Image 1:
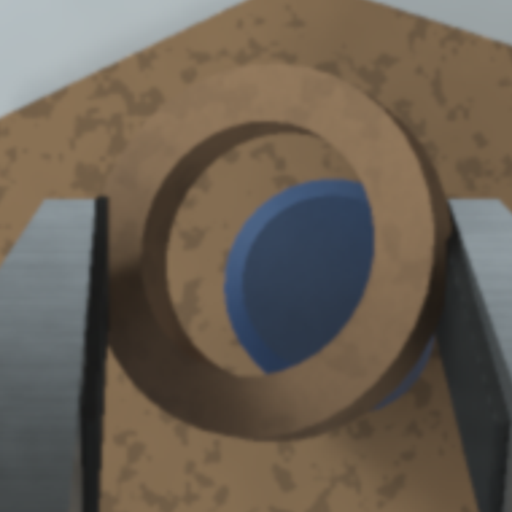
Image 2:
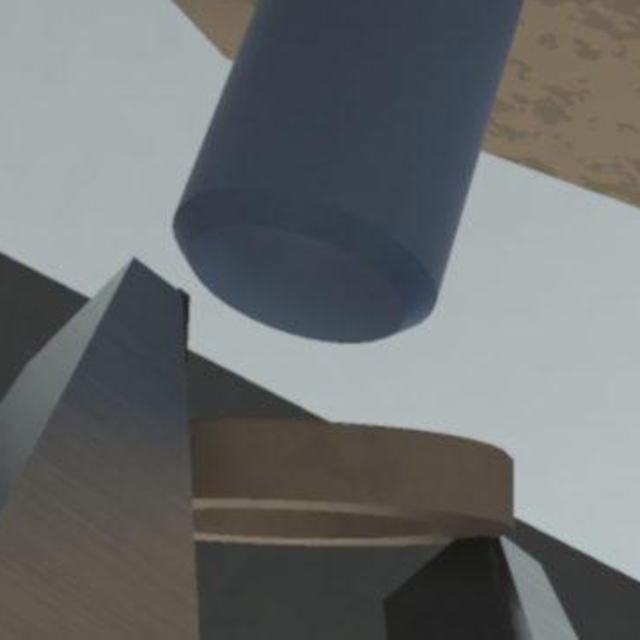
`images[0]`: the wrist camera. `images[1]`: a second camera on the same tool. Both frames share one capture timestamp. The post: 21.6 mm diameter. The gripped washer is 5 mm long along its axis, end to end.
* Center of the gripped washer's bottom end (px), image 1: (278, 255)
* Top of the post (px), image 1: (331, 283)
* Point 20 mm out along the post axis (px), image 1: (323, 258)
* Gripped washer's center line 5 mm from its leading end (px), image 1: (255, 246)
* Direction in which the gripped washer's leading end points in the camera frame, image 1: [0.47, 0.26, 0.85]
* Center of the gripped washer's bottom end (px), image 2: (285, 453)
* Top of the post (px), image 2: (295, 287)
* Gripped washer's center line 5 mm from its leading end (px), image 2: (284, 520)
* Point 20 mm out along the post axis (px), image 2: (214, 523)
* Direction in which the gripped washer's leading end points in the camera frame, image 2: [0.03, -0.96, 0.29]
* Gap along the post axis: 12 mm
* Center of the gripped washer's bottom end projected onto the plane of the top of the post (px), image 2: (329, 317)
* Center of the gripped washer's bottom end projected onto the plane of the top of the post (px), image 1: (285, 271)
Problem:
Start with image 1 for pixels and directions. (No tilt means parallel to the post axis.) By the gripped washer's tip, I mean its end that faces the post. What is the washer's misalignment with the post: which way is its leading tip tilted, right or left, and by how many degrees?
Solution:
Right, 20.4 degrees
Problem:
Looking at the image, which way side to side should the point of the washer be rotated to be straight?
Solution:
Left
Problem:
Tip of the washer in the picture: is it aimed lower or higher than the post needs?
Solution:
lower
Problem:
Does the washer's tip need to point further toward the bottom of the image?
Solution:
No
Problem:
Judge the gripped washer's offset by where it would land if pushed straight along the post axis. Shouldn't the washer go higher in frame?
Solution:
No
